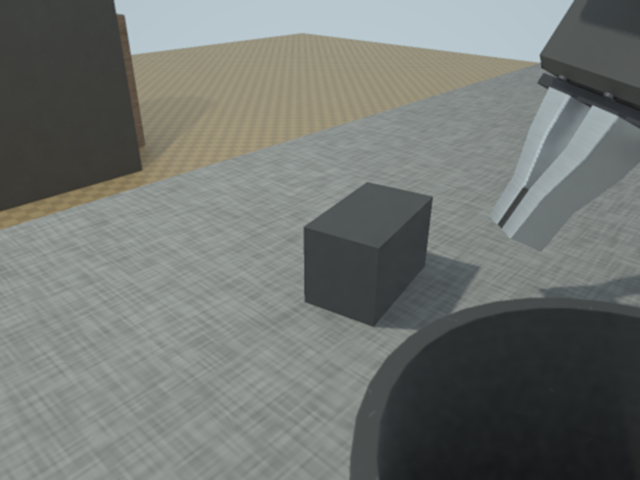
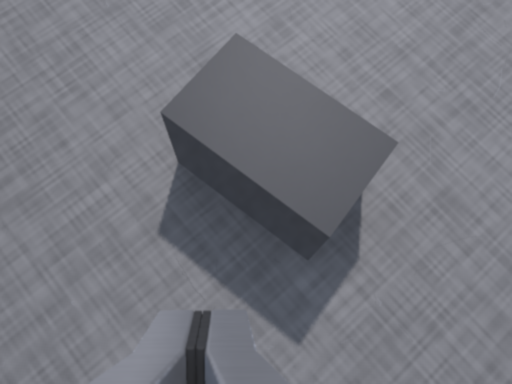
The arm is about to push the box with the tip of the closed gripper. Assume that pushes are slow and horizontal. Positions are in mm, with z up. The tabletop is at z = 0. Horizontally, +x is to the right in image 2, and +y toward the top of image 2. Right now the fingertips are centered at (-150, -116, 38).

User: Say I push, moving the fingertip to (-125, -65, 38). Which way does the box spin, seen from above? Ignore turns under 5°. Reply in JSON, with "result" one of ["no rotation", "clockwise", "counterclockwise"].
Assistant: {"result": "counterclockwise"}
